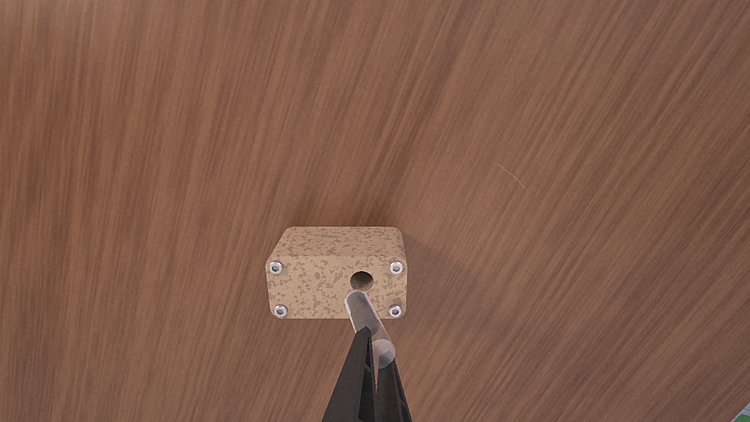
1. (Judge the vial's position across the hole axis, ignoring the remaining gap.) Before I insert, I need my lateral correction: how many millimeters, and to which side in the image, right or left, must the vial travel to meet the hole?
2.1 mm, right
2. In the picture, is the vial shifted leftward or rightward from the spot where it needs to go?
It's shifted leftward.
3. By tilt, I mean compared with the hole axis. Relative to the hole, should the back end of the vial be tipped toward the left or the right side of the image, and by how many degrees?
Toward the left side, 13 degrees
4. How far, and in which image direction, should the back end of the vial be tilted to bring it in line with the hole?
13° to the left
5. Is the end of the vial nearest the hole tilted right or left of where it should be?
left
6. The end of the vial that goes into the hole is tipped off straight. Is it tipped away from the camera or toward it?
away
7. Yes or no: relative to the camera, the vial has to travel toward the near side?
Yes
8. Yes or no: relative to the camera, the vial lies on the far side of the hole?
Yes
